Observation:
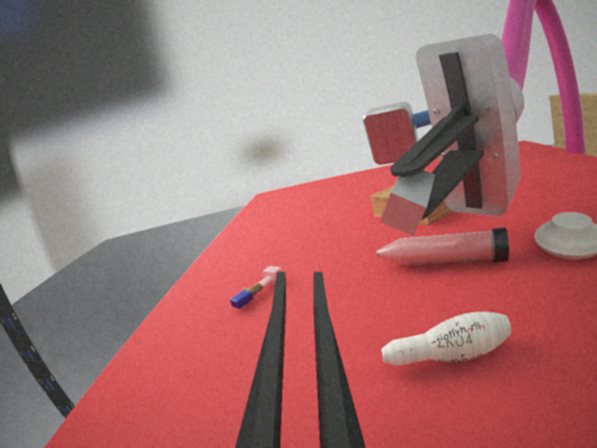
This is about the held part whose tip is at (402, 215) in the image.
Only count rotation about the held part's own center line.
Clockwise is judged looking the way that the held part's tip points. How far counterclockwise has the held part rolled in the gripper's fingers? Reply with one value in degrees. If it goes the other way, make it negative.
30
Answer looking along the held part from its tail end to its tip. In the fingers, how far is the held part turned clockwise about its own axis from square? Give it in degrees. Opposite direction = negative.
-30
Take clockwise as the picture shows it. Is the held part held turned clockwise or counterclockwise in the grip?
Clockwise
